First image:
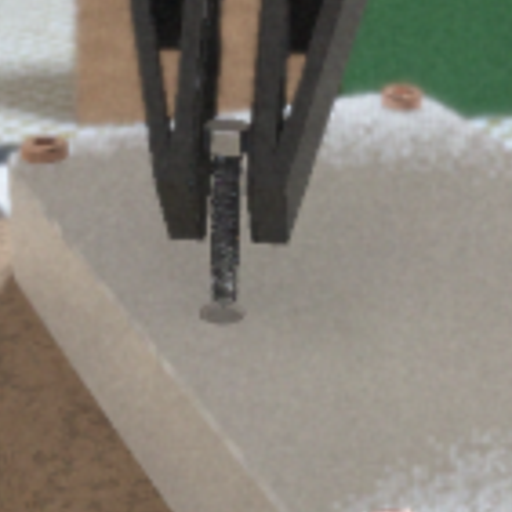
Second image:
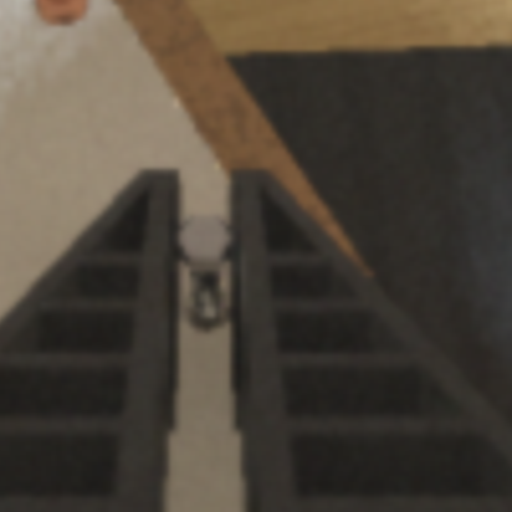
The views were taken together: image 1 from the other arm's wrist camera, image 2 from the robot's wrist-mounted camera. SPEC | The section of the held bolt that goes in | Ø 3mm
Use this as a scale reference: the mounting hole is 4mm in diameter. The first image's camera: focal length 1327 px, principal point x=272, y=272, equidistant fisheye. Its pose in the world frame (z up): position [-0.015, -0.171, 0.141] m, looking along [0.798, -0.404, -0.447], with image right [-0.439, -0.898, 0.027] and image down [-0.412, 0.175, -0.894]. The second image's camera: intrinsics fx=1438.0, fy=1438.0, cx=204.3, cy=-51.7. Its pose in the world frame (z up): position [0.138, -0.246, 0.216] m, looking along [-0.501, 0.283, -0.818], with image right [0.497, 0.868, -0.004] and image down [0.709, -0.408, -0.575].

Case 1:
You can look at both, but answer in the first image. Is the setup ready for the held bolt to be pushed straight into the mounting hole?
No. Swing the held bolt's upper end 3° to the near side, pivoting on its tip. Then slide it straight in.
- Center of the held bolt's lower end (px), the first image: x=223, y=300
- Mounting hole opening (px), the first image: x=223, y=312
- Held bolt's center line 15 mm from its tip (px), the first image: x=227, y=158
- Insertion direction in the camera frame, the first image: [-0.03, 0.89, 0.45]
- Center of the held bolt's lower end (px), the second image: x=207, y=304
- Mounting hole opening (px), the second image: x=207, y=308
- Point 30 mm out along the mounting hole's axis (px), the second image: x=206, y=175
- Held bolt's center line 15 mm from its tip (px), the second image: x=205, y=251
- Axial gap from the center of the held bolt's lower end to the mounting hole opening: 1 mm
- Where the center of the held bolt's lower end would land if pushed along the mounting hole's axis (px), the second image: x=207, y=309
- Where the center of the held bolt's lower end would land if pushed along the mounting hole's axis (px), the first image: x=223, y=312
